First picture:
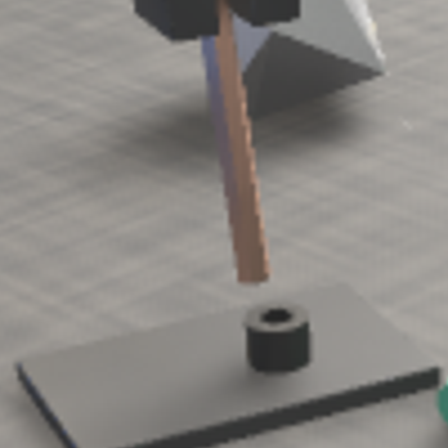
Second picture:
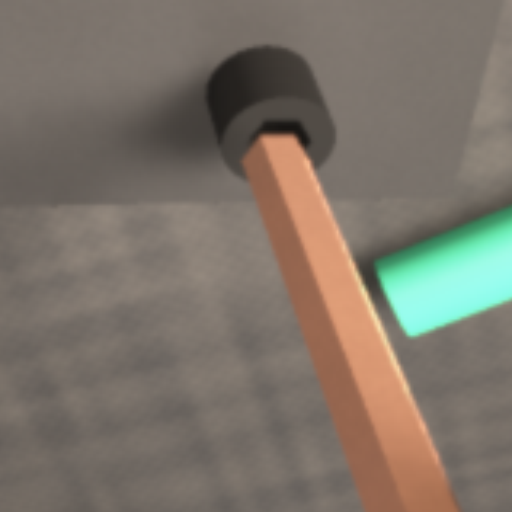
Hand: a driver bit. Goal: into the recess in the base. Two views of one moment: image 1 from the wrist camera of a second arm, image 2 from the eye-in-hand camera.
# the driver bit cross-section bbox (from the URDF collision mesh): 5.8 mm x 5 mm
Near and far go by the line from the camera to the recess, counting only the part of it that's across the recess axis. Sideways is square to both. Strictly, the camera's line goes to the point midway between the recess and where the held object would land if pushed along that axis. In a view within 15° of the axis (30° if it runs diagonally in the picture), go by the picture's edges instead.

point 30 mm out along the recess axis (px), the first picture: (265, 145)
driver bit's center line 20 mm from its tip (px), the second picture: (333, 308)
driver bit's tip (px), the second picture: (273, 158)
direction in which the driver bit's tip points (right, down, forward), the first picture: [0.14, 0.90, 0.41]
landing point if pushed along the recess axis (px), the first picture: (257, 311)
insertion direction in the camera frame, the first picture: [0.06, 0.85, 0.52]
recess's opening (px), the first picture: (276, 316)
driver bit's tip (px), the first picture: (255, 280)
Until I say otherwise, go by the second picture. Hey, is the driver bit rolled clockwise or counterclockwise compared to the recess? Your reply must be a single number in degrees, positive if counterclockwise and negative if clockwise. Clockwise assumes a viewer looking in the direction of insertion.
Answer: 0
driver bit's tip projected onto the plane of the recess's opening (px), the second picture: (259, 115)
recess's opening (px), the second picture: (278, 142)
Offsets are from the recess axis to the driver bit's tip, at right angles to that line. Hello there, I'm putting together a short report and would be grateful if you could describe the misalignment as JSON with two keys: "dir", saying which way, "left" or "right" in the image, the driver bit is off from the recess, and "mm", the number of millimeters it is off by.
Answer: {"dir": "left", "mm": 0.9}
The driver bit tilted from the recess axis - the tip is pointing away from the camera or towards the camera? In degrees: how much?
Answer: 9° away
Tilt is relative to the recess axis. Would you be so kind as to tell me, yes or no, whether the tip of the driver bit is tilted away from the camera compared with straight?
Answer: Yes
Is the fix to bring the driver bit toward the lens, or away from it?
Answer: Away from the lens, 3.8 mm.
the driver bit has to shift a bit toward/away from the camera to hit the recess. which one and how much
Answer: away, 3.8 mm
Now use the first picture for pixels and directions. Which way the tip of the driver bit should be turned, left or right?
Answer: It should be turned to the left.
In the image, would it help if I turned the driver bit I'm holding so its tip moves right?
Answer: No
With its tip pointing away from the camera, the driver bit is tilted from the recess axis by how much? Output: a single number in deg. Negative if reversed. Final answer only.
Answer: -8
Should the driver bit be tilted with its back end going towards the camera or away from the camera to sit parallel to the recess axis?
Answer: towards
